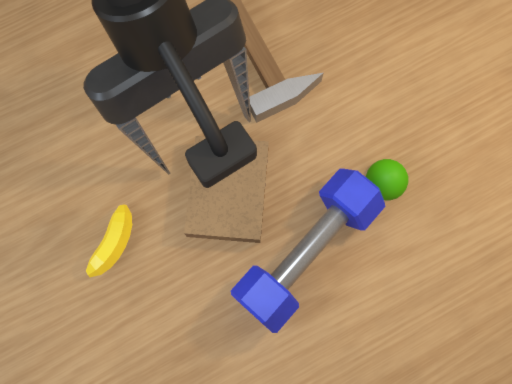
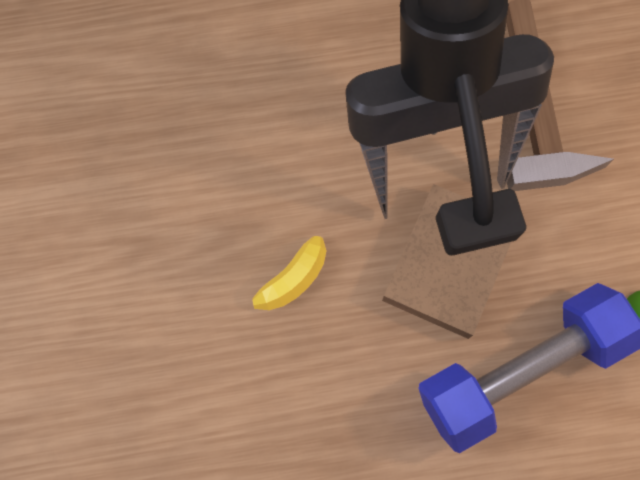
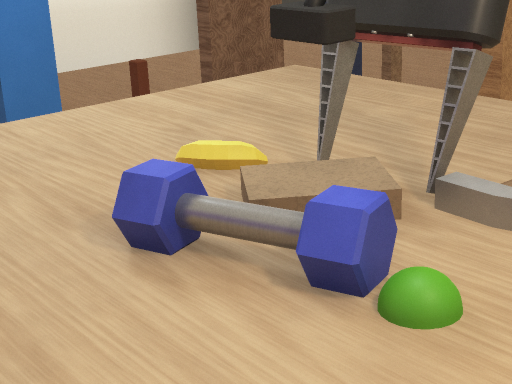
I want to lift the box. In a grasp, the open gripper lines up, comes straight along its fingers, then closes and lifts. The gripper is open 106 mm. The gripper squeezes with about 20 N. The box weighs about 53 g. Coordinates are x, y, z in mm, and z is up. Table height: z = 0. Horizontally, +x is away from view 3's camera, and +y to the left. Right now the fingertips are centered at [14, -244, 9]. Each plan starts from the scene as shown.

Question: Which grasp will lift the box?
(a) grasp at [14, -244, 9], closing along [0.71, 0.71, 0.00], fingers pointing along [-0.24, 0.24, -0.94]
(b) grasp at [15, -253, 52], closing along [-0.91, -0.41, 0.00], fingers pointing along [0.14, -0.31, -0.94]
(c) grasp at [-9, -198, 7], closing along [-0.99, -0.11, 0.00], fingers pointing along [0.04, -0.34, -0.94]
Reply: (c)

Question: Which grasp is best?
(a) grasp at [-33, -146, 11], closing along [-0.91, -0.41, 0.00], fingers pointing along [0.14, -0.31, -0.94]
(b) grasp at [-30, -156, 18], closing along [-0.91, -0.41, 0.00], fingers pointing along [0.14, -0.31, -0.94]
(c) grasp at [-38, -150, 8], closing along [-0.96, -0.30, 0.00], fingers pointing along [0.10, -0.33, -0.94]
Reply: (b)

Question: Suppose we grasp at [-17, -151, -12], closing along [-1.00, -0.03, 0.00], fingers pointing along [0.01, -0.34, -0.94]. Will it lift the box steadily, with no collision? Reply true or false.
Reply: false

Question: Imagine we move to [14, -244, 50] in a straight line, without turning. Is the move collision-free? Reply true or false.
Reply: true

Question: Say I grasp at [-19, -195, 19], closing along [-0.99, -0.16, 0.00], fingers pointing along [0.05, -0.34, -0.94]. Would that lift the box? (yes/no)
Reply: yes

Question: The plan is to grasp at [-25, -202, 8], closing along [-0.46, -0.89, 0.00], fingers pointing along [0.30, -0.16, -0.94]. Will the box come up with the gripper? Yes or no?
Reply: No

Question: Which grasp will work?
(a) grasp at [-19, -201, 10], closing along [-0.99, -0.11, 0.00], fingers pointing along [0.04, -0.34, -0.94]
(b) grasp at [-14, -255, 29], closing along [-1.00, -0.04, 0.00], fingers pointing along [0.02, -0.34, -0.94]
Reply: (a)

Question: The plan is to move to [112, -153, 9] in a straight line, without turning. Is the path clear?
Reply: No.

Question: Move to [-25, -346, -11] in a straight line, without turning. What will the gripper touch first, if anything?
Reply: The hammer

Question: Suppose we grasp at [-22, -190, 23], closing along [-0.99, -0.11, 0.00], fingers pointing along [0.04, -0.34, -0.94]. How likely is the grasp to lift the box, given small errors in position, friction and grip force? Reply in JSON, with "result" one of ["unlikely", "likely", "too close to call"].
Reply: {"result": "too close to call"}
